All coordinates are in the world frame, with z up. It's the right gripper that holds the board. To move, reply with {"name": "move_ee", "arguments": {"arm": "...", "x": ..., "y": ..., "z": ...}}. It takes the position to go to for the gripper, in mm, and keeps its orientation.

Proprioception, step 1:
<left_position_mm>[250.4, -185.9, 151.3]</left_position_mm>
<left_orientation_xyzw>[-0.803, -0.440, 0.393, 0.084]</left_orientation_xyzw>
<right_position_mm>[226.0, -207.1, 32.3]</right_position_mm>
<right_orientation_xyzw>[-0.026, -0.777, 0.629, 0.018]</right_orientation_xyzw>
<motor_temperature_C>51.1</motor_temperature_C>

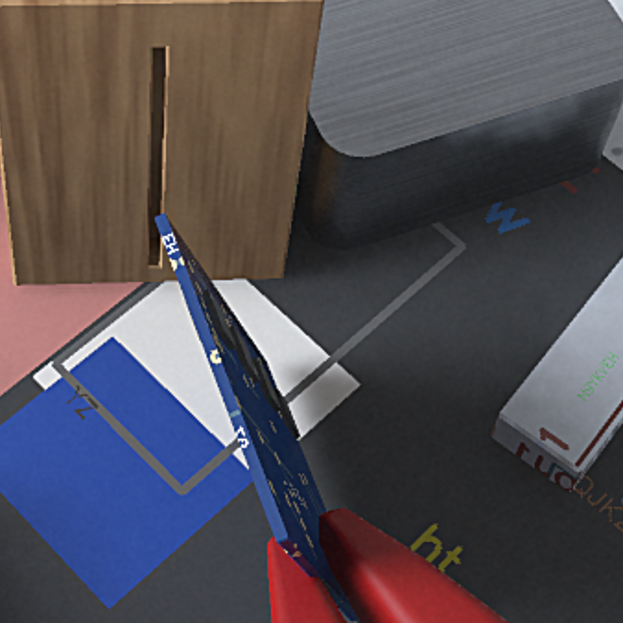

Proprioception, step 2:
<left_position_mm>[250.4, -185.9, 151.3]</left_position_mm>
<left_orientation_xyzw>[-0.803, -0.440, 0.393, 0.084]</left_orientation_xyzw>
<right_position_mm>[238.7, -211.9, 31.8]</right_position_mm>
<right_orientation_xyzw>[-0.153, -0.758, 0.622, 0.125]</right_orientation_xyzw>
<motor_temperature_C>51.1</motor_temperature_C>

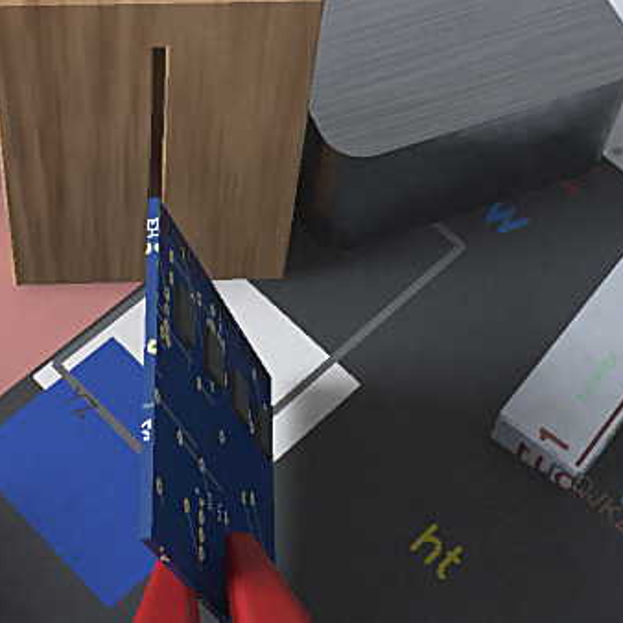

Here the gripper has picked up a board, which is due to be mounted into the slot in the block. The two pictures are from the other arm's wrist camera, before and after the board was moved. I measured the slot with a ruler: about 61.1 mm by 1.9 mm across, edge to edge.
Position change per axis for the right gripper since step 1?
[12.7, -4.8, -0.5]
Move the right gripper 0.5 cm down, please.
{"name": "move_ee", "arguments": {"arm": "right", "x": 238.7, "y": -211.9, "z": 26.8}}
